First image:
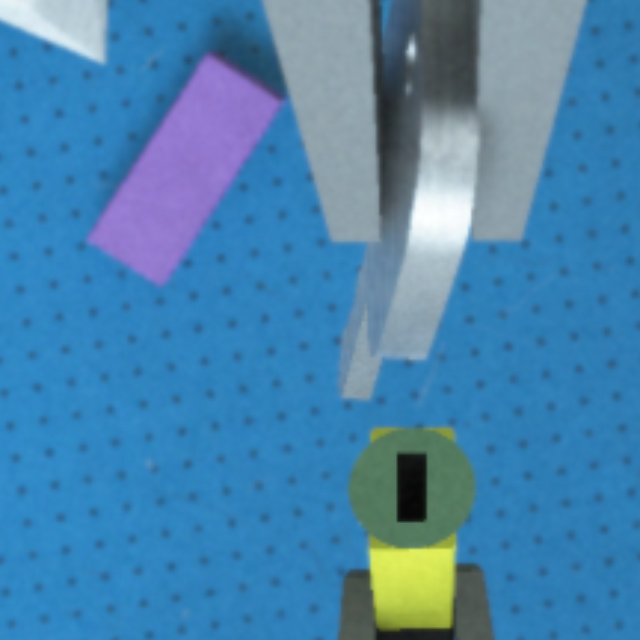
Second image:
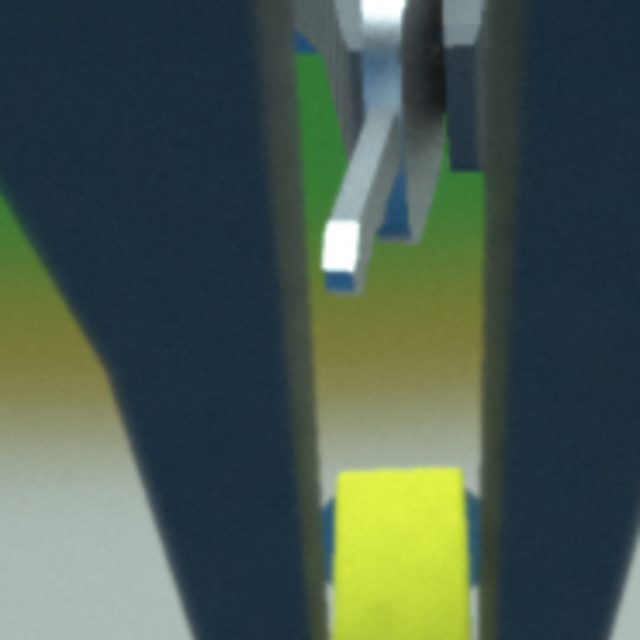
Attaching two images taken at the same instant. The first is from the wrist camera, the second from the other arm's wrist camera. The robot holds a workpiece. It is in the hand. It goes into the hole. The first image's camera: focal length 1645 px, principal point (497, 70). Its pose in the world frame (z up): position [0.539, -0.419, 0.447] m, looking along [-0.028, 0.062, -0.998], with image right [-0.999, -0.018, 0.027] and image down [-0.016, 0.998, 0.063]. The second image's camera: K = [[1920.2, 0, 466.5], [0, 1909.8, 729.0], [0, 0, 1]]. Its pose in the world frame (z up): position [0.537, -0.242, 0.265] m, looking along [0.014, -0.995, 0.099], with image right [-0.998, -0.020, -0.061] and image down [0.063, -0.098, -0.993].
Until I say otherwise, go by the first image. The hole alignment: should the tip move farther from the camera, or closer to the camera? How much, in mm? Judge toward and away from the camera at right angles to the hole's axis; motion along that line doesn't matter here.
farther, 2 mm
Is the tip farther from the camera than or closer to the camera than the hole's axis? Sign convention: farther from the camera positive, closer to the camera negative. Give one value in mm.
-2
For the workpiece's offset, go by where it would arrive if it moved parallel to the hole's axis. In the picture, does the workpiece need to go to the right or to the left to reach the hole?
It needs to go to the right.
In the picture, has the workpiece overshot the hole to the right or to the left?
It has overshot to the left.
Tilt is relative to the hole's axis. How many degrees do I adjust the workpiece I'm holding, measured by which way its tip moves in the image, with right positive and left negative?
9°
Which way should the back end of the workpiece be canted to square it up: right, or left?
It should be canted left.
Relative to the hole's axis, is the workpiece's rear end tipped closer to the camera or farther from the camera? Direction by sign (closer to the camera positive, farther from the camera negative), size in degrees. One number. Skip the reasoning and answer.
0
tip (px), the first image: (352, 379)
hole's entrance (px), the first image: (412, 487)
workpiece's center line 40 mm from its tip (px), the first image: (429, 91)
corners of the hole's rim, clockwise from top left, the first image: (397, 453), (426, 453), (427, 521), (397, 521)
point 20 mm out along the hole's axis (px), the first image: (409, 398)
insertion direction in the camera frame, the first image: [-0.03, 0.59, 0.80]
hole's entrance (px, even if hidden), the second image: (404, 543)
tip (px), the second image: (339, 279)
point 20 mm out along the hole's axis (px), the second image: (401, 375)
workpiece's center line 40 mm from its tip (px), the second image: (414, 55)
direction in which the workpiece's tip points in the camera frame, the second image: [-0.13, 0.69, -0.72]
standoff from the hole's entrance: 29 mm
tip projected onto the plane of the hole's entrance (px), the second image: (333, 515)
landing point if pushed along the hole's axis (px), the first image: (364, 514)
